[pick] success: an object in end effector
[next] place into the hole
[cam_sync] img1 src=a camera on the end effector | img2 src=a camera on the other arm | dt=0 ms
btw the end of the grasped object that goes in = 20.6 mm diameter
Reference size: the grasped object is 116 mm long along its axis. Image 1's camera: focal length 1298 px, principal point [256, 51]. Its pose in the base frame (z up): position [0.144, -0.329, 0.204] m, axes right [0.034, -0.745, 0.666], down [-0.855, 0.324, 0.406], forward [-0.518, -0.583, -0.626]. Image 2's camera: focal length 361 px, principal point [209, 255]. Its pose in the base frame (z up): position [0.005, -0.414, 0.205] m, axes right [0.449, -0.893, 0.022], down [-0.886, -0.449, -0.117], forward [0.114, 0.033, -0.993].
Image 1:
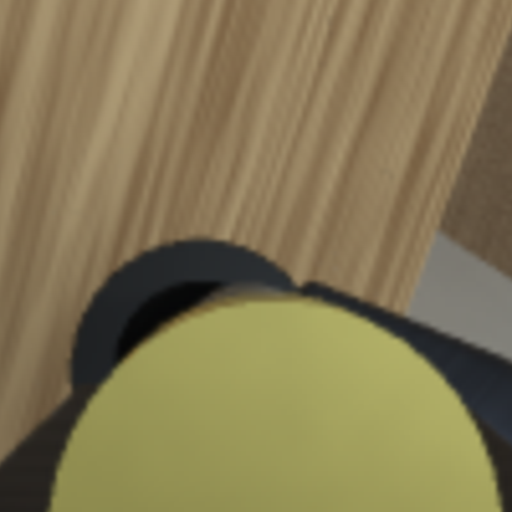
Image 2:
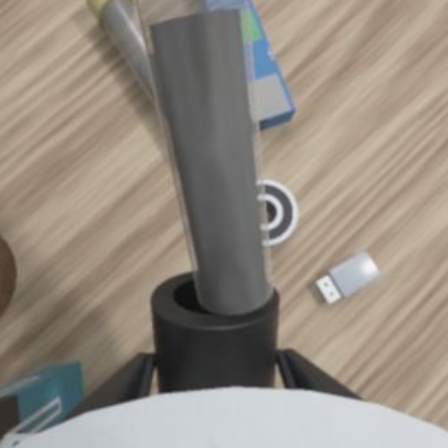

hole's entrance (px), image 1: [198, 365]
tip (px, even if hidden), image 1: [248, 356]
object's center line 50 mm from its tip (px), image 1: [254, 396]
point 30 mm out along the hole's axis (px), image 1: [192, 337]
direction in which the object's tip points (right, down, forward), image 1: [-0.02, 0.15, 0.99]
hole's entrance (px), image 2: [214, 293]
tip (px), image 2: [235, 293]
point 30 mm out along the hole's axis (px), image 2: [213, 188]
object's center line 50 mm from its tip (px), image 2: [206, 98]
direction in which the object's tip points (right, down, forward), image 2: [0.16, 0.86, 0.48]
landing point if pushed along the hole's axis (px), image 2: [235, 300]
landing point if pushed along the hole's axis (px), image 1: [247, 358]

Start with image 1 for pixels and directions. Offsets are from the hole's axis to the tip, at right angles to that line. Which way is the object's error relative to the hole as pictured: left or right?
Right

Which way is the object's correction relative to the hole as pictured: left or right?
Left

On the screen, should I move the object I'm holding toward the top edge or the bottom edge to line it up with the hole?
bottom

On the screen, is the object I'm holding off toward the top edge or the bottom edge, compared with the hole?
top

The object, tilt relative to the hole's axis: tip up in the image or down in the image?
up

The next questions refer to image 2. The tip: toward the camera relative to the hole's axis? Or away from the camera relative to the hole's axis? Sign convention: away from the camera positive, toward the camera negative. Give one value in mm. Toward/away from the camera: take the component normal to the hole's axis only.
-4.2

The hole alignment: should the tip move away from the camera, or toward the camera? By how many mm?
away, 4.2 mm

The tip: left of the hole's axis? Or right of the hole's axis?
right
